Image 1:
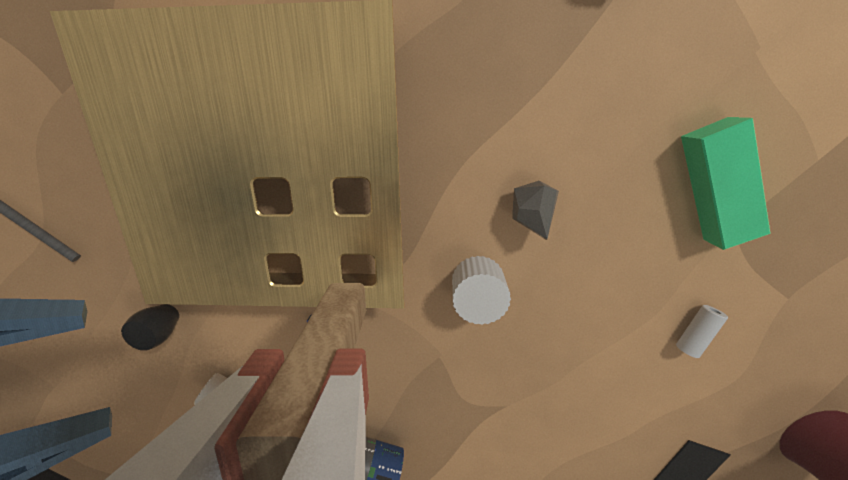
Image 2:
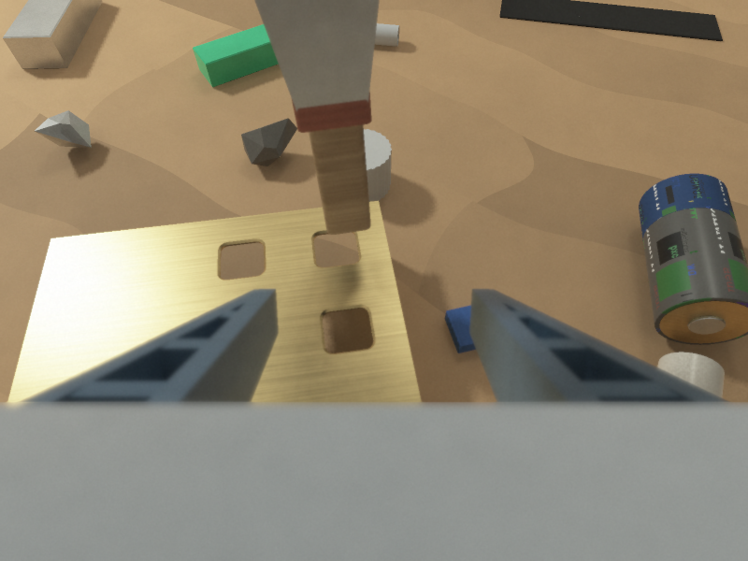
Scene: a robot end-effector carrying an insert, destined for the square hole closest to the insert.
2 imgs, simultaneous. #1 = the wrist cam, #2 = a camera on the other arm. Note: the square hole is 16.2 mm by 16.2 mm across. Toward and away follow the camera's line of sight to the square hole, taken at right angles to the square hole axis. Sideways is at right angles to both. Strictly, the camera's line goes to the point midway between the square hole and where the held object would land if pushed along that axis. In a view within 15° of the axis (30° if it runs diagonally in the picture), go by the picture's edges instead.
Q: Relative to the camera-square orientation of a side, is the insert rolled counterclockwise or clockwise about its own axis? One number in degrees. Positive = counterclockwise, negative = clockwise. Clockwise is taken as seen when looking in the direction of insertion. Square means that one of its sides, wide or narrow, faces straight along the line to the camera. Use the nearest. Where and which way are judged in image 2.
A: 1
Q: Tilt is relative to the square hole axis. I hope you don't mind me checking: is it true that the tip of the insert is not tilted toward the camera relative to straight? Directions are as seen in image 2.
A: No
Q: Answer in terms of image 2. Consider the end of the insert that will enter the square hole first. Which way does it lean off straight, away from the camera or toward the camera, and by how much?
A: Toward the camera, 3°
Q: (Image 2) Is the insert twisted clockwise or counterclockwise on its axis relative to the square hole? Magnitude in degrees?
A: 0 deg
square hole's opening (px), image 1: (357, 271)
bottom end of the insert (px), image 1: (347, 299)
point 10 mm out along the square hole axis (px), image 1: (352, 280)
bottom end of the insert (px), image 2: (347, 216)
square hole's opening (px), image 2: (336, 247)
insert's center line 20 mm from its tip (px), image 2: (341, 172)
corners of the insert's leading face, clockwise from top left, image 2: (323, 204), (365, 198), (371, 229), (327, 235)
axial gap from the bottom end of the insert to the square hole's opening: 17.5 mm
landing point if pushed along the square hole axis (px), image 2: (349, 247)
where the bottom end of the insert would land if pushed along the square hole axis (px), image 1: (357, 280)
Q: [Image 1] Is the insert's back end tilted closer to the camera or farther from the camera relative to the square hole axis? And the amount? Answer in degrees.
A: 3 deg closer
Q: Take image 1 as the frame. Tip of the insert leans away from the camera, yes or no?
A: Yes
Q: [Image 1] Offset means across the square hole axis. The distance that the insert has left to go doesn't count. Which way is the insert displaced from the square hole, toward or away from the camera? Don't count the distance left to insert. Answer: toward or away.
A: away
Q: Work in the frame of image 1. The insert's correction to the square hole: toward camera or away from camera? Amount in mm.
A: Toward camera, 4.7 mm.
